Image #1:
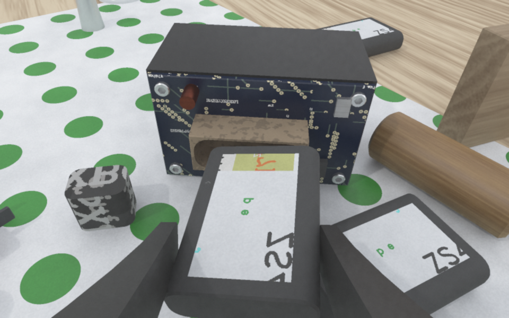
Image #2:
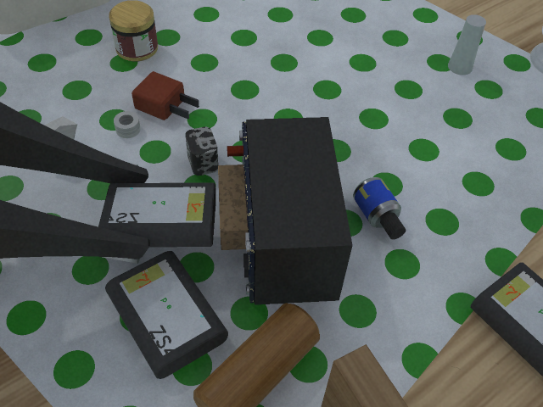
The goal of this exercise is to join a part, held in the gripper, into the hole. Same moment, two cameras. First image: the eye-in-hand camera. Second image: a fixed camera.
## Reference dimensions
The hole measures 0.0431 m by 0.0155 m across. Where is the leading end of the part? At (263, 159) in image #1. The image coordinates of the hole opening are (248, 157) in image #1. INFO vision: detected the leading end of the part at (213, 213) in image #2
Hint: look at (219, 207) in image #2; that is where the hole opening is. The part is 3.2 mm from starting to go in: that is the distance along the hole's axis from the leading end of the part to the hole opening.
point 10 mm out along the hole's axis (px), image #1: (246, 174)
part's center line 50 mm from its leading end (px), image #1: (244, 279)
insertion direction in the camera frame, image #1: [0.07, -0.67, 0.74]
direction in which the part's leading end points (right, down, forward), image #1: [0.13, -0.68, 0.72]
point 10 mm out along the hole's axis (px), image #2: (201, 207)
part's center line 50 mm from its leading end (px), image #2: (122, 214)
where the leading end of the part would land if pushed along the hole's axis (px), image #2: (219, 213)
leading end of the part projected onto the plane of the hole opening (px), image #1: (264, 153)

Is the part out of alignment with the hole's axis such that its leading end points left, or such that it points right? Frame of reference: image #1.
right

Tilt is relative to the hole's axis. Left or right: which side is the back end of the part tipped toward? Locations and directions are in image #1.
Left

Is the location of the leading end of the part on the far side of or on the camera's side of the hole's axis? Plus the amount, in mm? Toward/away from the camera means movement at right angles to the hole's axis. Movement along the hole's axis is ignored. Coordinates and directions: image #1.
camera's side, 2.6 mm

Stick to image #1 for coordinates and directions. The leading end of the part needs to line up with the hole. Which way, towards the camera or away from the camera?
away

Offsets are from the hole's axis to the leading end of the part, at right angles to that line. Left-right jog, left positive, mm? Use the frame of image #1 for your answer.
6.2 mm

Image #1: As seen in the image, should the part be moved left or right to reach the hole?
Left

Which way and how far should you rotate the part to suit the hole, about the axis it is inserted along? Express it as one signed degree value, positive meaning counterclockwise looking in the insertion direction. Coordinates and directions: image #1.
-8°

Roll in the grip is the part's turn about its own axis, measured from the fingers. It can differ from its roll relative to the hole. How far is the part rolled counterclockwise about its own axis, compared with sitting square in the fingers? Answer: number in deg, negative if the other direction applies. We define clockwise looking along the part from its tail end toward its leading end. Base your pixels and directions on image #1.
9

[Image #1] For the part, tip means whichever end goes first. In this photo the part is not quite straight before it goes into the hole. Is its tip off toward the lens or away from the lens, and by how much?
Toward the lens, 2°

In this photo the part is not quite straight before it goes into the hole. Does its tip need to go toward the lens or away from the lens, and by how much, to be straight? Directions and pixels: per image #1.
Away from the lens, 2°
